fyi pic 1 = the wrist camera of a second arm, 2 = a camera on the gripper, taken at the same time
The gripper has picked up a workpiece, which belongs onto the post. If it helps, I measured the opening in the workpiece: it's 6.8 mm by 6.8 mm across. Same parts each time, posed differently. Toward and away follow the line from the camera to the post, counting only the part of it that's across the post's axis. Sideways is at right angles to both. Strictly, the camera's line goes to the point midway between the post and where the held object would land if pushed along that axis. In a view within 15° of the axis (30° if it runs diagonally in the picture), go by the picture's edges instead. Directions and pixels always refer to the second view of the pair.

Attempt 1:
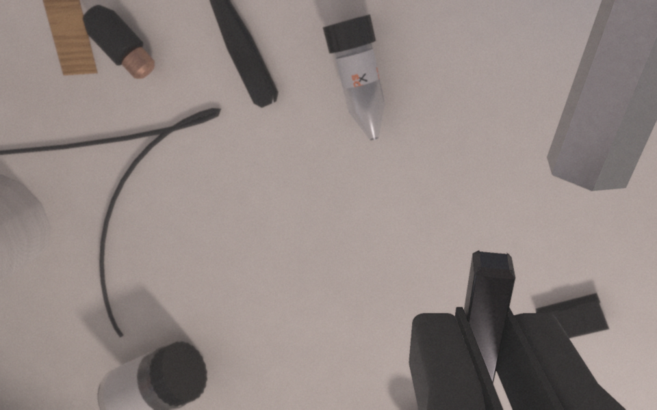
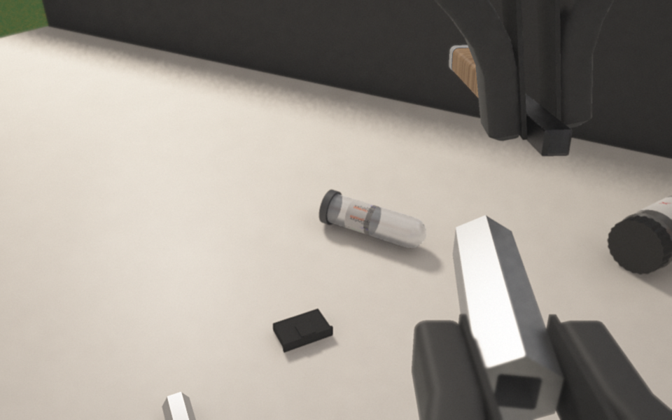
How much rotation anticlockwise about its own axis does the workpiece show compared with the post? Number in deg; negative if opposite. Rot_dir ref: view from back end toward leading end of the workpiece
-2

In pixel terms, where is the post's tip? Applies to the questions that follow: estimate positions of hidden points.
(558, 144)

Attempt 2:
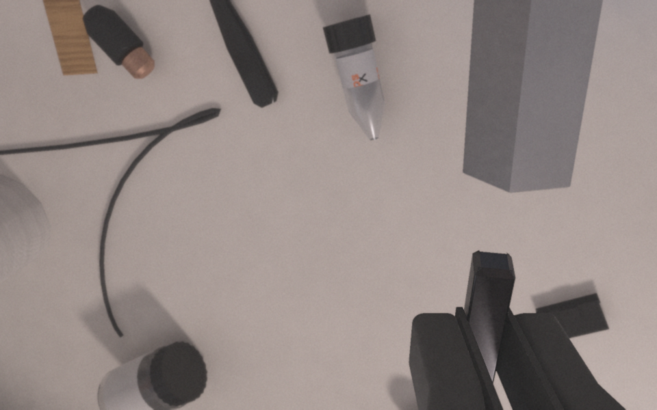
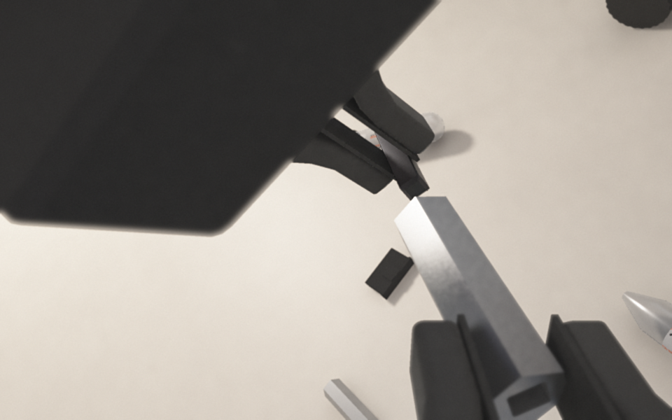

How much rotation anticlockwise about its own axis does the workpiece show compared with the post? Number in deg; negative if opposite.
-15

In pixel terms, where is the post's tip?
(415, 190)

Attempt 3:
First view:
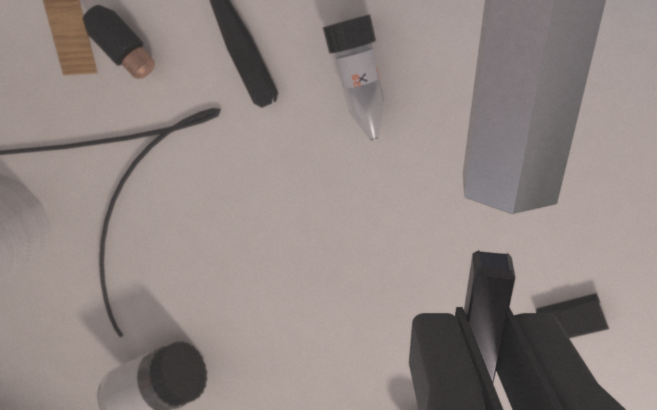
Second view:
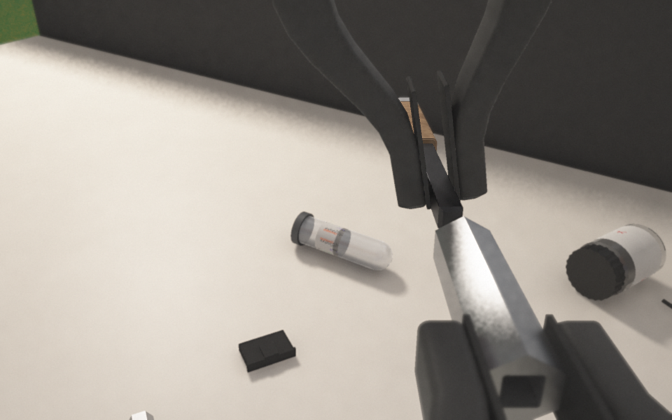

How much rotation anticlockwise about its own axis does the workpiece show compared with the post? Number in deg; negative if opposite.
0

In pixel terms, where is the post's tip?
(451, 219)
